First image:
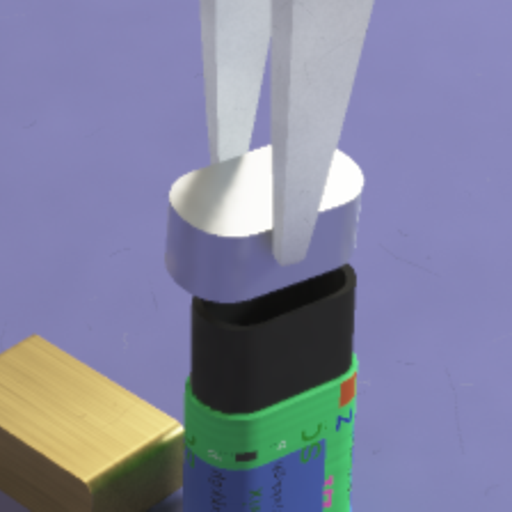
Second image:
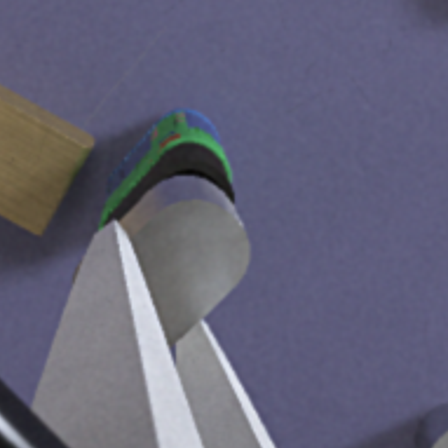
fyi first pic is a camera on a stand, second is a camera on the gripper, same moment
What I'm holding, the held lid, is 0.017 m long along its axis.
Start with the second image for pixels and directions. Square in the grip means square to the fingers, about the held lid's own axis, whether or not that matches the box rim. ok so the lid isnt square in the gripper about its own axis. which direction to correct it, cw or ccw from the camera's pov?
cw
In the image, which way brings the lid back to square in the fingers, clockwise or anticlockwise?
clockwise
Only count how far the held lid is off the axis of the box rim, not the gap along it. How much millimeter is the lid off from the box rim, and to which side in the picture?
2.8 mm to the left
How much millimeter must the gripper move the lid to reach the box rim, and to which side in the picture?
2.8 mm to the right
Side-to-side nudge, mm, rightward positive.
2.8 mm
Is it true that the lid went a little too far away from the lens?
Yes
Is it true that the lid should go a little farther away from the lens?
No
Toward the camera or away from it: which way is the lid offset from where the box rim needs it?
Away
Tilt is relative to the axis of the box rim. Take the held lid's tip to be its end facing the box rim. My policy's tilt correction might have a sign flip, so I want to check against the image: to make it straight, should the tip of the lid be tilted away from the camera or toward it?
The tip should be tilted away from the camera.
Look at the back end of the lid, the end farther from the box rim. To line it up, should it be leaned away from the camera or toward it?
Toward it
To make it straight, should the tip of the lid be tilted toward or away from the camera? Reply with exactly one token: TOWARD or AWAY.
AWAY
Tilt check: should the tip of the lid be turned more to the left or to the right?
right
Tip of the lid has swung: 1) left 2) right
1
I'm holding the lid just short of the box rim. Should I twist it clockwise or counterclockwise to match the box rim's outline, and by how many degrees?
Counterclockwise, 3 degrees.
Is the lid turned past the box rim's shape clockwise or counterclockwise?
clockwise
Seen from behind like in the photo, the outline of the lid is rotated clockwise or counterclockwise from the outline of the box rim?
clockwise
